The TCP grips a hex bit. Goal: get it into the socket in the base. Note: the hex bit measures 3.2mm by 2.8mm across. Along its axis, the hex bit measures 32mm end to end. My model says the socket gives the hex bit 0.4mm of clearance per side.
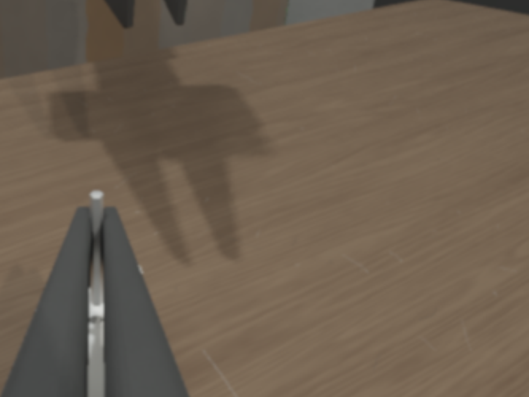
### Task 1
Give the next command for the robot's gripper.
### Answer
It's lined up and straight, so slide it straight in.

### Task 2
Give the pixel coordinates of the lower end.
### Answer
(96, 303)

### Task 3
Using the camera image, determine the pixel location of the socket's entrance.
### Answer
(95, 319)

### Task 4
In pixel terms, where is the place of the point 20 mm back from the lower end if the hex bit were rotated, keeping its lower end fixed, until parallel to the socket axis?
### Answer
(96, 238)

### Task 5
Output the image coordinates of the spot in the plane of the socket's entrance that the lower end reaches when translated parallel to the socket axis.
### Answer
(97, 319)

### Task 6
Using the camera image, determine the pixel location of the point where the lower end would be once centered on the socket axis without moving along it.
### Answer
(95, 303)

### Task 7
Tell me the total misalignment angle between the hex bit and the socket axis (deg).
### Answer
0
